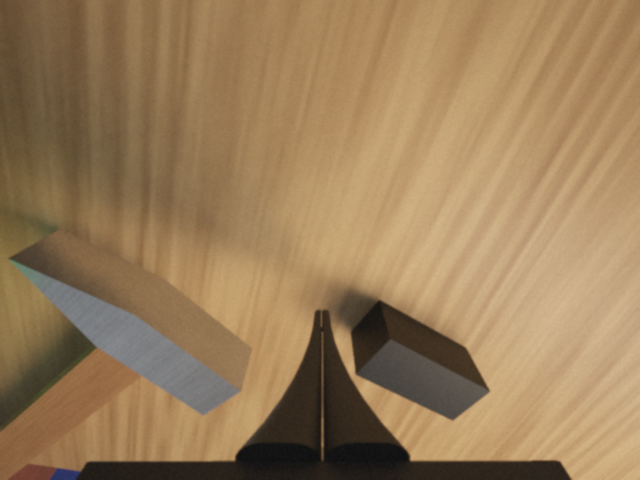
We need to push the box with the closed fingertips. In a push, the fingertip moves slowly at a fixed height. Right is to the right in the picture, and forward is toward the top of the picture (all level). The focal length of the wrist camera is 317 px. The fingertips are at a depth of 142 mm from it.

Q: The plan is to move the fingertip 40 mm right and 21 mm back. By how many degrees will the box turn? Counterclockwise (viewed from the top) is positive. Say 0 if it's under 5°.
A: -10

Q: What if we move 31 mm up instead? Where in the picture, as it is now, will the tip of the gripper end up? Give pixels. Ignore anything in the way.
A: [322, 368]
